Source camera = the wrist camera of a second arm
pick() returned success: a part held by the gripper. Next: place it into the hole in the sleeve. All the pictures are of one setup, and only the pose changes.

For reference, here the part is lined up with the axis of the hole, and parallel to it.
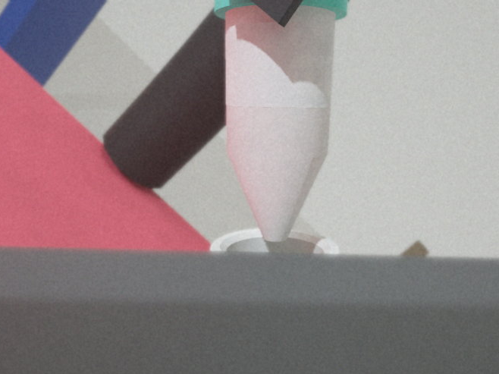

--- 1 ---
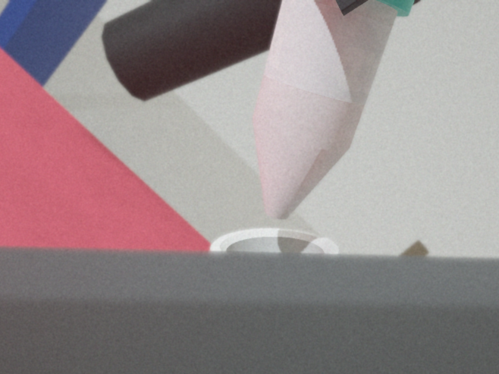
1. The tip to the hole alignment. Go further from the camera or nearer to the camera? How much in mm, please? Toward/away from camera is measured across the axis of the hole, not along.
4 mm nearer
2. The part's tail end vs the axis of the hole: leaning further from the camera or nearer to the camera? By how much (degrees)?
7° nearer
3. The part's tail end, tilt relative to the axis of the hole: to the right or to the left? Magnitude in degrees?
15° right
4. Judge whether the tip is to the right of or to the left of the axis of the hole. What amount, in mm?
0 mm
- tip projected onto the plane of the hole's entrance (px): (275, 241)

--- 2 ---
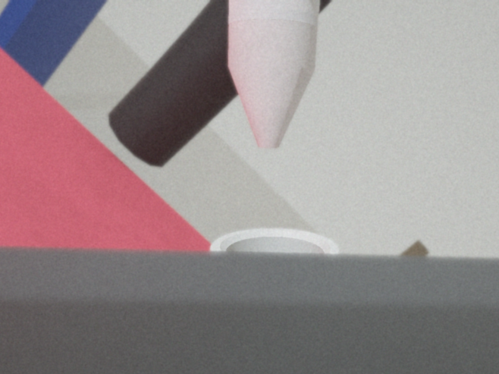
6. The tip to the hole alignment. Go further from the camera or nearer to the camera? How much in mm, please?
25 mm nearer
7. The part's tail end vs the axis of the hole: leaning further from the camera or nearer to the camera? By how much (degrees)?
1° further
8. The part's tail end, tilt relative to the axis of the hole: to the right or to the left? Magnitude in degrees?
1° right
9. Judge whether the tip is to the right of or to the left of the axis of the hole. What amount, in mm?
2 mm left
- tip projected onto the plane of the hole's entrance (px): (267, 221)

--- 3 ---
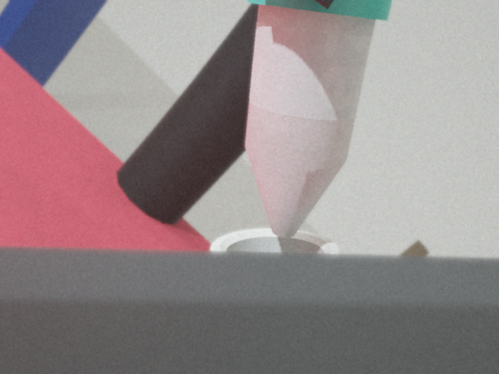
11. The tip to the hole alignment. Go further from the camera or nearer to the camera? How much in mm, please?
3 mm nearer
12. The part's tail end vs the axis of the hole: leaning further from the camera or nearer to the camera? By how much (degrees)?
10° nearer
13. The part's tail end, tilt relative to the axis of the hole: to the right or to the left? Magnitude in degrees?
6° right
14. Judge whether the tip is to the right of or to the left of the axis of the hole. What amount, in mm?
2 mm right
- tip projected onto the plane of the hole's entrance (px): (283, 242)

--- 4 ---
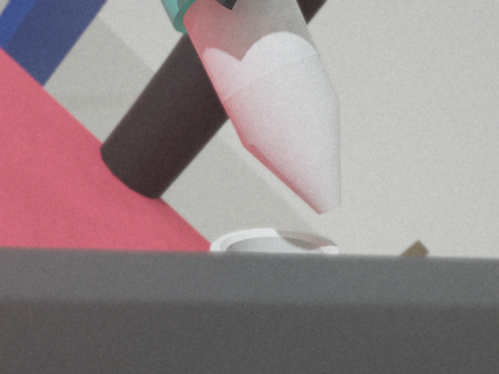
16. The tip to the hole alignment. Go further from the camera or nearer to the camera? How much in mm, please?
4 mm further
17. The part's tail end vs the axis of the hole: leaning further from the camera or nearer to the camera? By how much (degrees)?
4° further
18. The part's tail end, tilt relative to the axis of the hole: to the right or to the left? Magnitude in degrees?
27° left
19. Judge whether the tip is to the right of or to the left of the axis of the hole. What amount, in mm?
14 mm right
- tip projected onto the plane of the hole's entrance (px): (326, 252)

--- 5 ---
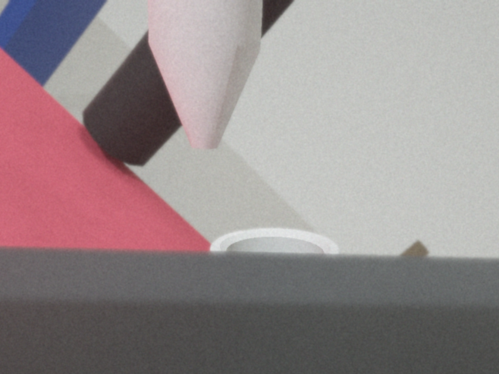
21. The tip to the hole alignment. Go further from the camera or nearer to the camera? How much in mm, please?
2 mm further
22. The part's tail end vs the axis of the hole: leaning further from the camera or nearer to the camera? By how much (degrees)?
0°
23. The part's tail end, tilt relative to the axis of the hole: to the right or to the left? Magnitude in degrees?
2° right
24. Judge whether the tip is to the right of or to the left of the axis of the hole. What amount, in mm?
18 mm left
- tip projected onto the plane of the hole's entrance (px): (206, 247)

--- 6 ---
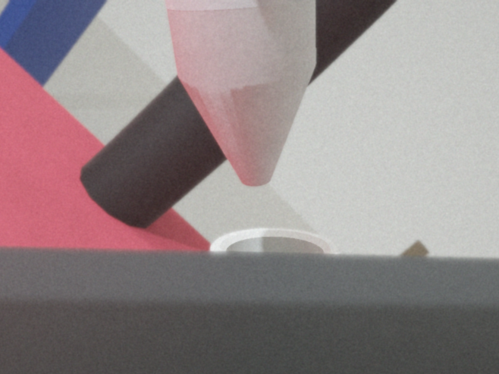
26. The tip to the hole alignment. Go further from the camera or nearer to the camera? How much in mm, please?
20 mm further
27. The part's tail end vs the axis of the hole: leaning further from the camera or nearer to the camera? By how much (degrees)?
15° nearer
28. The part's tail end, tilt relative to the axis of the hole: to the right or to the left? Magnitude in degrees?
5° left
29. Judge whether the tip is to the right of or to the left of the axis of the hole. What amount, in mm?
5 mm left
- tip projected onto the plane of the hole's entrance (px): (255, 273)

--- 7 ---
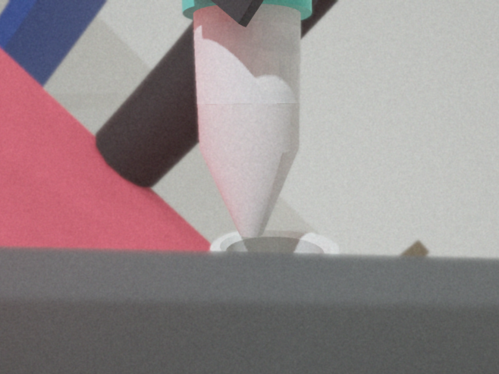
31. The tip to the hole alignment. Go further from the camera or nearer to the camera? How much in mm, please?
2 mm nearer
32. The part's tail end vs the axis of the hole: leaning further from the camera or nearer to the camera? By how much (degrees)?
1° further
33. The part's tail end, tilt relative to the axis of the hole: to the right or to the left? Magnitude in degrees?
1° left
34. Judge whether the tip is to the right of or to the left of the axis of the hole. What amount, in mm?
6 mm left
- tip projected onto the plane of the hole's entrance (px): (251, 243)
